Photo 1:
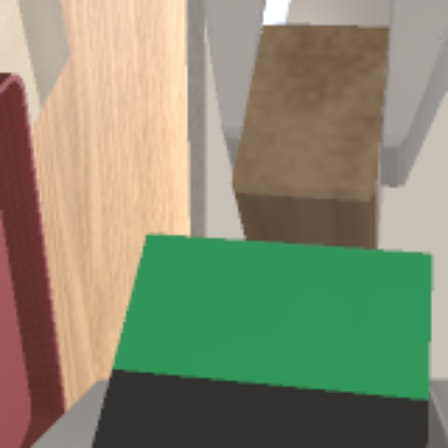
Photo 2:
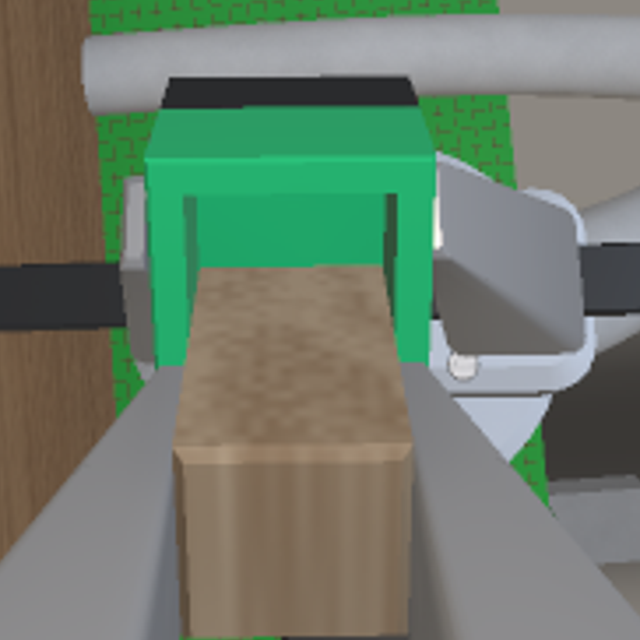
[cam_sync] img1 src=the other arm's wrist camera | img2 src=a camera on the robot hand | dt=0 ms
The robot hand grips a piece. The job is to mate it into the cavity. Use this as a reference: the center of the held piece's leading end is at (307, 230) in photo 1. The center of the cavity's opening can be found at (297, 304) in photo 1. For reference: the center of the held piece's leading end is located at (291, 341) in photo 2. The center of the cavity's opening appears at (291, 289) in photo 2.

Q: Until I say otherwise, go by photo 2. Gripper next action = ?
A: It's lined up and straight, so push it straight in.
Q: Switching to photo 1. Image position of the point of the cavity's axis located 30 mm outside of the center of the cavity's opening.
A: (325, 87)
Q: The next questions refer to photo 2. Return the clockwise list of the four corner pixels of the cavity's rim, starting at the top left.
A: (182, 195), (397, 192), (393, 378), (190, 381)
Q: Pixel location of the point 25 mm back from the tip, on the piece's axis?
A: (293, 550)
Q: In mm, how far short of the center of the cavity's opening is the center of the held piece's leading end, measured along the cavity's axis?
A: 9.0 mm
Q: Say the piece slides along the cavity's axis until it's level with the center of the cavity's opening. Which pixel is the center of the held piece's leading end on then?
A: (291, 289)
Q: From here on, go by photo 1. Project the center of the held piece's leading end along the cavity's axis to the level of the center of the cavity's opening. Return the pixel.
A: (297, 304)
